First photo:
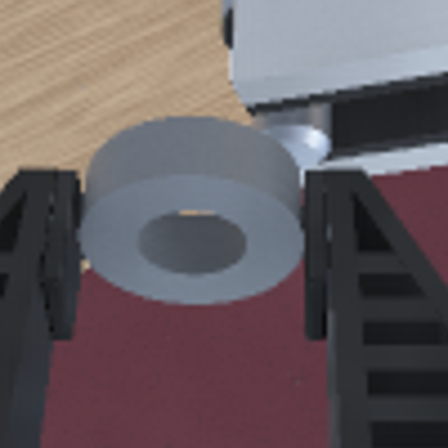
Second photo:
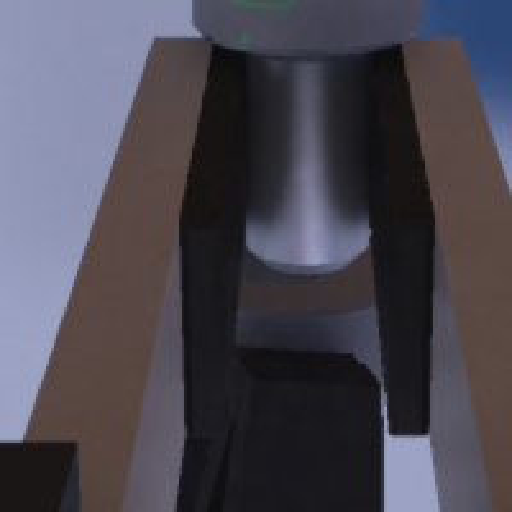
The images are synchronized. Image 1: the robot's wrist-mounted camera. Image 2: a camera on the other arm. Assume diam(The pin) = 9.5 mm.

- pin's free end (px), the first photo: [289, 156]
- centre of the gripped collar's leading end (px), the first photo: [194, 184]
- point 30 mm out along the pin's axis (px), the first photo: [292, 399]
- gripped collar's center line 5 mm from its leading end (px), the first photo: [193, 219]
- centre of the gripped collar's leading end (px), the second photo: [262, 256]
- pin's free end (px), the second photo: [307, 257]
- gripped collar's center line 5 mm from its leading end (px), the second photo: [256, 310]
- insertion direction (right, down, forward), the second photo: [0.00, -0.95, -0.32]
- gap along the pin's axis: 4.1 mm
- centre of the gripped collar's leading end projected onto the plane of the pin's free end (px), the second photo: [261, 211]
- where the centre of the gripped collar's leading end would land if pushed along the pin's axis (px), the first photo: [196, 154]
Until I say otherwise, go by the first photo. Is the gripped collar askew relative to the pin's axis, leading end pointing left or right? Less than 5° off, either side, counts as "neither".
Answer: neither
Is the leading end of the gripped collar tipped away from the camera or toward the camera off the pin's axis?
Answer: away
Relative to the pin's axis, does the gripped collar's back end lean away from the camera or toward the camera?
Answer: toward
